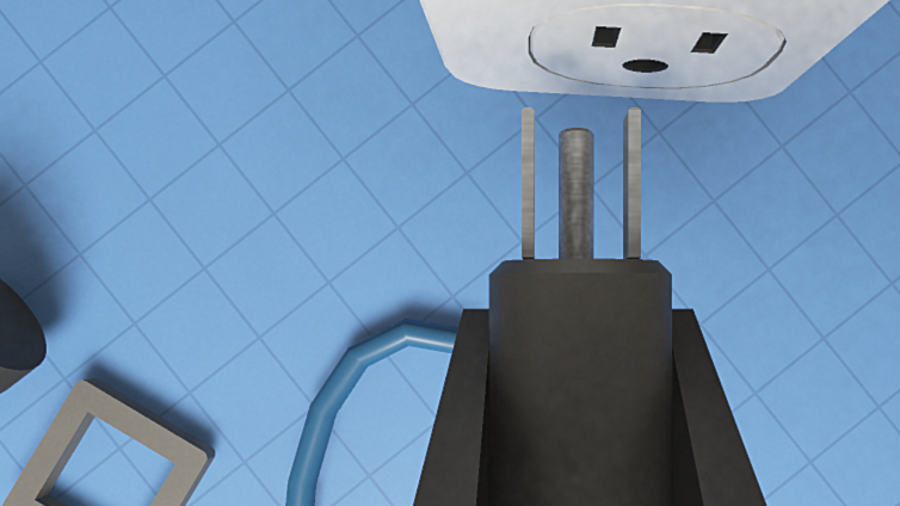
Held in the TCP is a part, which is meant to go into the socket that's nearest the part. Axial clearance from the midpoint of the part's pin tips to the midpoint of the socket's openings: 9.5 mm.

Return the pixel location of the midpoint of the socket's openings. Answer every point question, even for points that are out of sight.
[651, 53]
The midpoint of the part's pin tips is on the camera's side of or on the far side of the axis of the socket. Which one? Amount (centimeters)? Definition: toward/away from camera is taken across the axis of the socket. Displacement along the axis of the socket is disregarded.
0.11 cm to the camera's side
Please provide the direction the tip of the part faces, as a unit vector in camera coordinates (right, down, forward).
[0.00, -1.00, 0.01]
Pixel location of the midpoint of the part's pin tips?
[578, 121]
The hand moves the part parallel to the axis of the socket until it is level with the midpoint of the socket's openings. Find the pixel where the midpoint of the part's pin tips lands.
[582, 48]
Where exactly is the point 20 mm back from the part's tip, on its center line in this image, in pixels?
[578, 276]
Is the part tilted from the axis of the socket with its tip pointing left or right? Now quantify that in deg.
3° left
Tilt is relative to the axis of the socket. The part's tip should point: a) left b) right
b
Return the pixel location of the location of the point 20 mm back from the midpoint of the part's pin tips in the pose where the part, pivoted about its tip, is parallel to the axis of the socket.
[569, 276]
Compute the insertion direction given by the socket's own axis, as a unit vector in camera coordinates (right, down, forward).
[0.06, -1.00, 0.02]
